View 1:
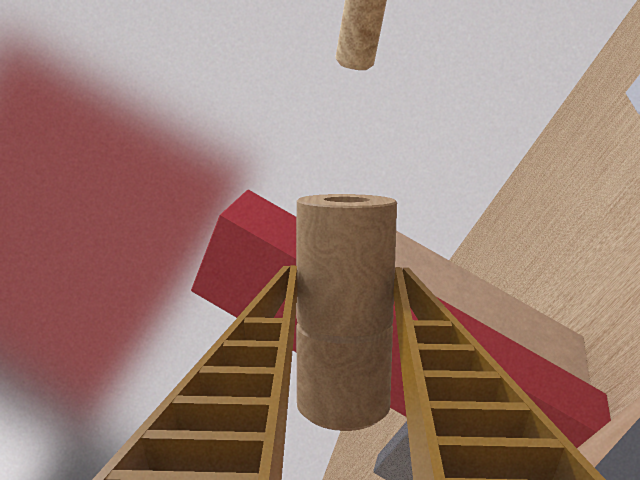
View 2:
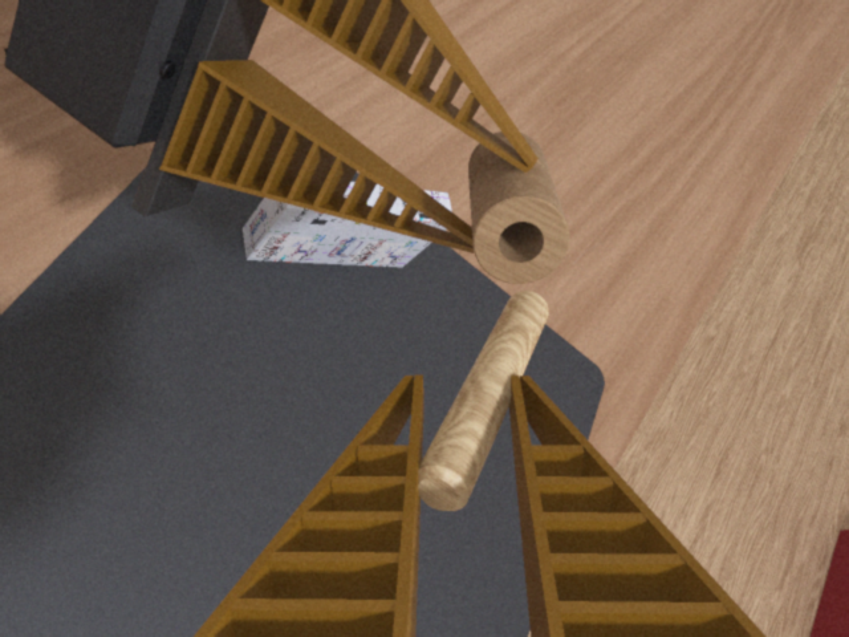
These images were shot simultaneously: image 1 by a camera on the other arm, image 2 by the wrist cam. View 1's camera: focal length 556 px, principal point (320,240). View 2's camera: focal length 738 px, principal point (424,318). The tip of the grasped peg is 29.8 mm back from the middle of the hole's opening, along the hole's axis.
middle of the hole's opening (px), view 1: (346,199)
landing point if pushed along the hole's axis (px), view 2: (517,245)
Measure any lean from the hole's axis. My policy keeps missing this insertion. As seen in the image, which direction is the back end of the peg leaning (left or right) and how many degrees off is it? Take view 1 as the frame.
Right, 10 degrees
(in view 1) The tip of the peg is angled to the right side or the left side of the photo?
It is angled to the left side.
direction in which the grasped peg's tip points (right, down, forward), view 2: [0.35, -0.49, 0.80]
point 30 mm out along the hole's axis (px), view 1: (349,66)
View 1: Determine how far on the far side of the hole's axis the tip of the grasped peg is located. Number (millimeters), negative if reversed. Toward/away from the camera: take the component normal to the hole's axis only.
-0.4
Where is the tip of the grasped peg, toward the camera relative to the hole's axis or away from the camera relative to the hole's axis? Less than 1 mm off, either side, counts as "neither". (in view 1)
neither
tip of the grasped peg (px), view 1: (353,67)
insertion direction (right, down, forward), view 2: [0.03, -0.52, 0.85]
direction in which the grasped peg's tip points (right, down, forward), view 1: [-0.16, 0.87, 0.46]
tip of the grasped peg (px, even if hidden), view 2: (529,306)
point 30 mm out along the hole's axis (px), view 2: (533,304)
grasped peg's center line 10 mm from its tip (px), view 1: (362,19)
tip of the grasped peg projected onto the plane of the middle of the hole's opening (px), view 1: (351,199)
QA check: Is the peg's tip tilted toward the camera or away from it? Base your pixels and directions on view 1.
The tip is tilted 16° away from the camera.
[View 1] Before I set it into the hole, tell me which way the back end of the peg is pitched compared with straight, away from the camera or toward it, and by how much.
Toward the camera by 16°
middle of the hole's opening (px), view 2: (521,242)
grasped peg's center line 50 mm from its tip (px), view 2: (454,460)
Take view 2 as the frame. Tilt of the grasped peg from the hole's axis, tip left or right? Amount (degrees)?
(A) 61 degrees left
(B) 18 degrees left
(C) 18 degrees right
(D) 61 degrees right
C
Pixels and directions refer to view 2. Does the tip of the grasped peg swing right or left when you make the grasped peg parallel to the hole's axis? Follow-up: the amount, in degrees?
left, 18 degrees
